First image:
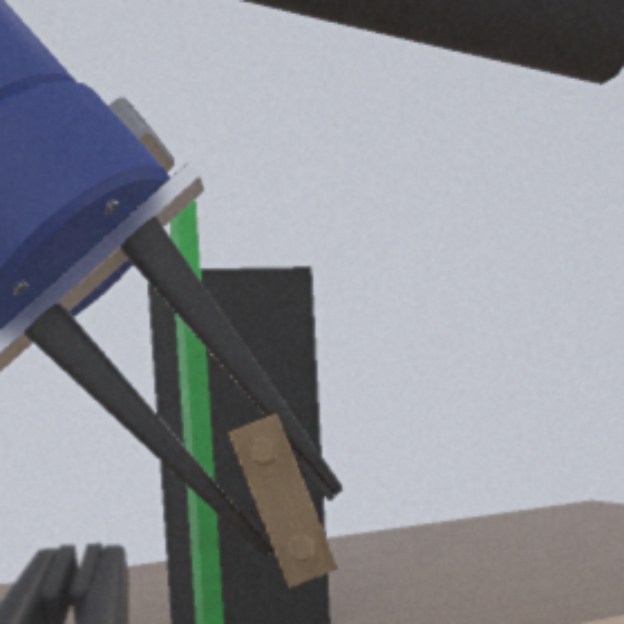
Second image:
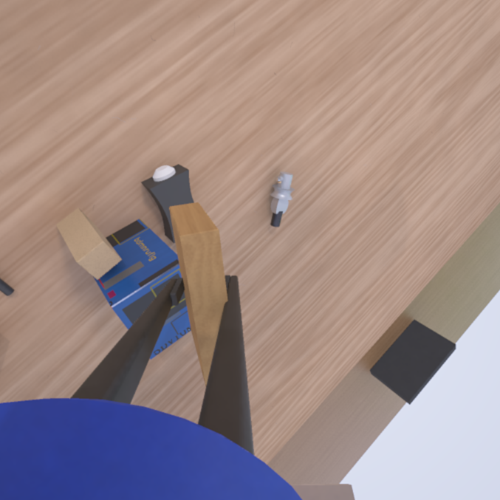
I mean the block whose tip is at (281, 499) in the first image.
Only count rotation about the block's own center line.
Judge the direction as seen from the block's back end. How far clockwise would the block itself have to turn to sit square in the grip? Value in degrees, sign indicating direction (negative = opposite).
19
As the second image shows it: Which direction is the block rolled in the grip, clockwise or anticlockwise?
anticlockwise
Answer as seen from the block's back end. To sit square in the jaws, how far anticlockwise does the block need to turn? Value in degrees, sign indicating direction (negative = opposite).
-19
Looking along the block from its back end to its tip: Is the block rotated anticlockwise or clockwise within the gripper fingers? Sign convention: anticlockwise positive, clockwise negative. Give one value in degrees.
19
